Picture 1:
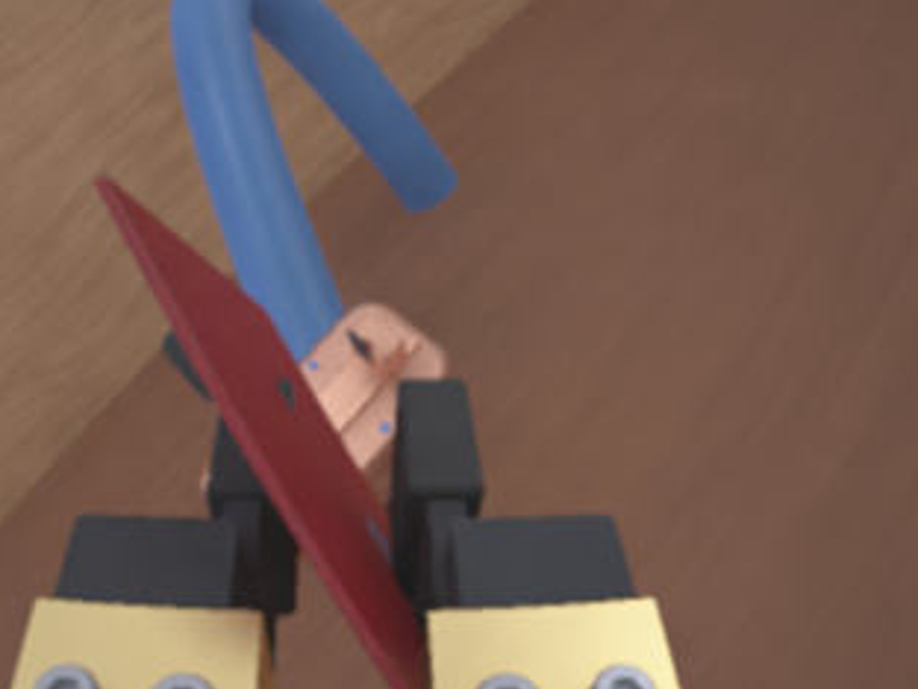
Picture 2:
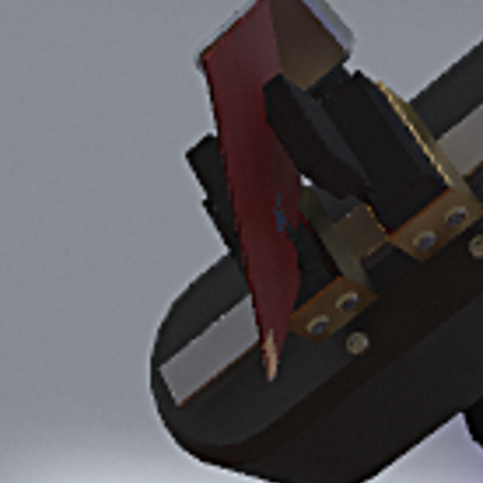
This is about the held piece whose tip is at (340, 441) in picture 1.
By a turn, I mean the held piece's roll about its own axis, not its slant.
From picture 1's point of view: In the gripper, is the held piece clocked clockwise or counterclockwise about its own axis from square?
Counterclockwise

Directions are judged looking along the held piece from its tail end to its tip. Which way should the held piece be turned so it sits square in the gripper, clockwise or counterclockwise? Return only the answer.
Clockwise
